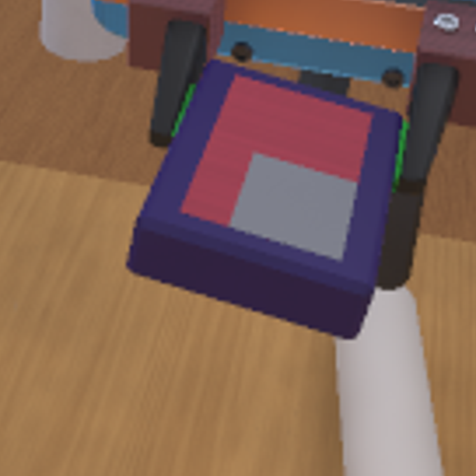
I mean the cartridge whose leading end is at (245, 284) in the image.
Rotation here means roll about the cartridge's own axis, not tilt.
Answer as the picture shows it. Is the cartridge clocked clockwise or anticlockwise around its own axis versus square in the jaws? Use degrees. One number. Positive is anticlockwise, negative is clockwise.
-7
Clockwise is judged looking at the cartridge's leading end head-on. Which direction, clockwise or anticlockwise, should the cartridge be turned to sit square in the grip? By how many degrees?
Anticlockwise, 7°
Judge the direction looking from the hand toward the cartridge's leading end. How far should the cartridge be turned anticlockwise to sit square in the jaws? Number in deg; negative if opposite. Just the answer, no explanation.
-7
